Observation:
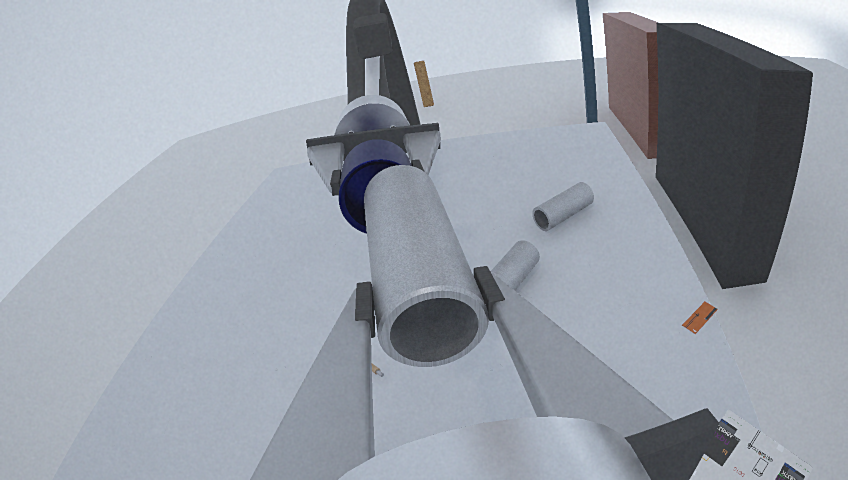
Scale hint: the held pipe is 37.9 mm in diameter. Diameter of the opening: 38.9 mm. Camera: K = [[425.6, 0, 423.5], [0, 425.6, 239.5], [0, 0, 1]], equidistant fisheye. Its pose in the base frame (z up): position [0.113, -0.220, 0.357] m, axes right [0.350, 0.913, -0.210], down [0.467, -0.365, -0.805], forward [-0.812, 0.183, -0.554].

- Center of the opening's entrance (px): (379, 199)
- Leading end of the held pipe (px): (400, 198)
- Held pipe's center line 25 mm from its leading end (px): (406, 223)
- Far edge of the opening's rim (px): (385, 230)
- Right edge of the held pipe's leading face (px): (436, 192)
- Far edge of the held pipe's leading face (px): (405, 229)
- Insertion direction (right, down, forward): [-0.14, -0.46, 0.88]
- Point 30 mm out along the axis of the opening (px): (382, 222)
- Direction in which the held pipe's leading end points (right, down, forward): [-0.16, -0.53, 0.83]
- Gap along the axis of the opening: 13.3 mm
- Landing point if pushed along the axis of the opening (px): (398, 189)
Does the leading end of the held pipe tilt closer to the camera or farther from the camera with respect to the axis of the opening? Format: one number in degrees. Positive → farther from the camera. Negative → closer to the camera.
-5
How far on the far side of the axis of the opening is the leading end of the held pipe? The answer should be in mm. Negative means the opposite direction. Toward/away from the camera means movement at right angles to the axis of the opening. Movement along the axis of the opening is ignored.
-3.5
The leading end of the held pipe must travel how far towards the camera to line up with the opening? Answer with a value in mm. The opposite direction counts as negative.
-3.5
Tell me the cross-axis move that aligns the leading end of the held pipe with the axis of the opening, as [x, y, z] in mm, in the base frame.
[-2.1, -11.0, -2.3]
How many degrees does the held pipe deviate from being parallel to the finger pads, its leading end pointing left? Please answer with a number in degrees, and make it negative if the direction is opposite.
2
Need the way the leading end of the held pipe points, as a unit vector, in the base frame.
[-0.98, 0.20, 0.01]
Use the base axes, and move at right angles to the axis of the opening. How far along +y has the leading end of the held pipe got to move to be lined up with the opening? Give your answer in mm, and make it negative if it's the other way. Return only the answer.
-11.0
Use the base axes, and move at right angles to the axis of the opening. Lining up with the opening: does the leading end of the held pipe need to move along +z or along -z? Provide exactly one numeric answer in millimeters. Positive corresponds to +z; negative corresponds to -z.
-2.3
